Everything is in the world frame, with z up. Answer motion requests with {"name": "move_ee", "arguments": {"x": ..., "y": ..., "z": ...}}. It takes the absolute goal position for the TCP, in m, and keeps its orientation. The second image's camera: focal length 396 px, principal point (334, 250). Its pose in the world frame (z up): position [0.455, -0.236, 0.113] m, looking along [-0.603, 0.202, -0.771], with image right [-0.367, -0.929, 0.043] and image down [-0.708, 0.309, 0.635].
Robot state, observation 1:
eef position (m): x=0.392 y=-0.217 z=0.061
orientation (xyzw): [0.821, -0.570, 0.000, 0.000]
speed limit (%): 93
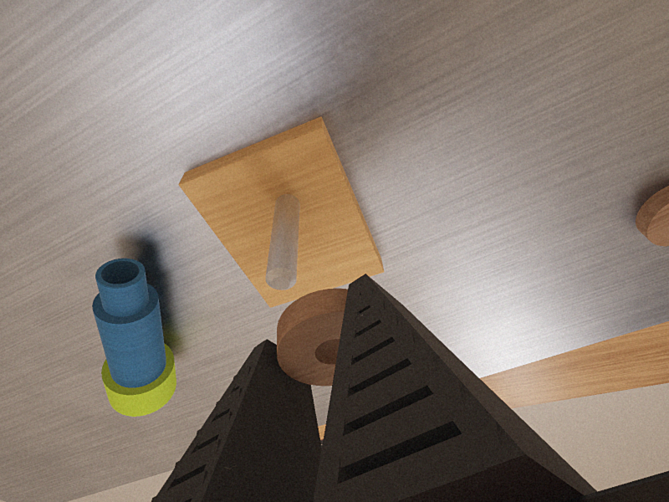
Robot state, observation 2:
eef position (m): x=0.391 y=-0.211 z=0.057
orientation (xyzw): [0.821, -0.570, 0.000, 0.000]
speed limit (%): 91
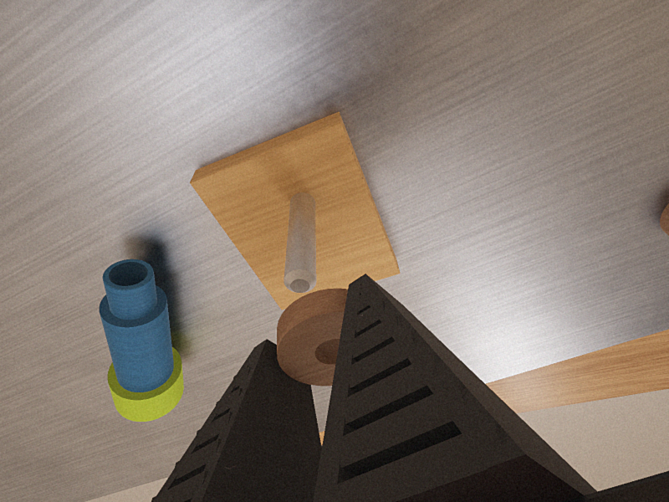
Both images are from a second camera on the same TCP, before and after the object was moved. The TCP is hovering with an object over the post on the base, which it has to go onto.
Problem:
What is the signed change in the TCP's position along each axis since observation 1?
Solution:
x=-0.001 y=0.006 z=-0.004

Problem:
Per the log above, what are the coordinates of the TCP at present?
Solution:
x=0.391 y=-0.211 z=0.057

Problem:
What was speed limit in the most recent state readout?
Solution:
91%
